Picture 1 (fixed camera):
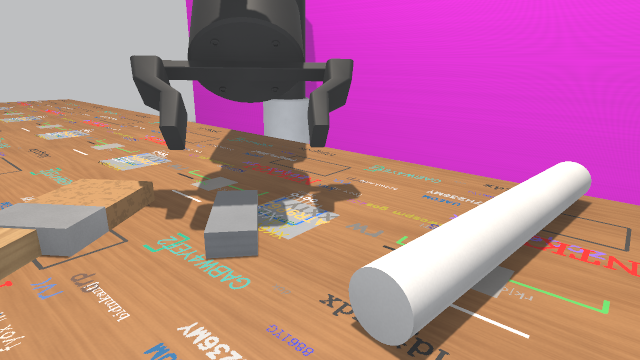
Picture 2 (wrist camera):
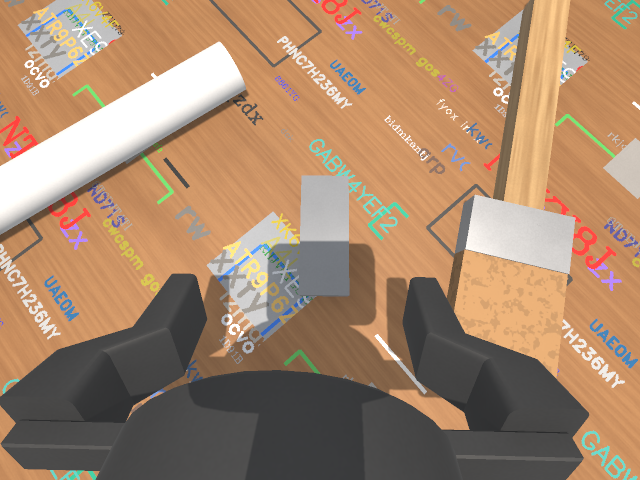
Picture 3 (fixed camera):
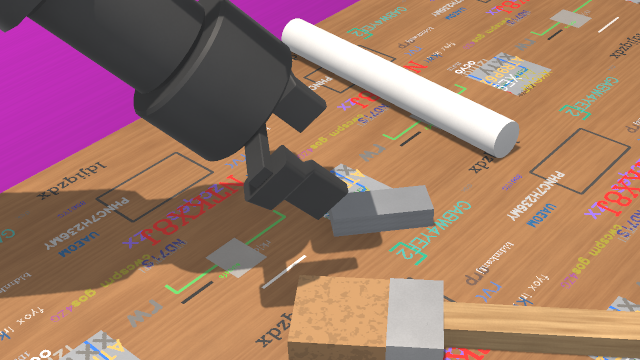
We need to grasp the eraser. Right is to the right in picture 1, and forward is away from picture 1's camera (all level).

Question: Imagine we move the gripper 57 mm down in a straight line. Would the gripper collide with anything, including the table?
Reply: Yes
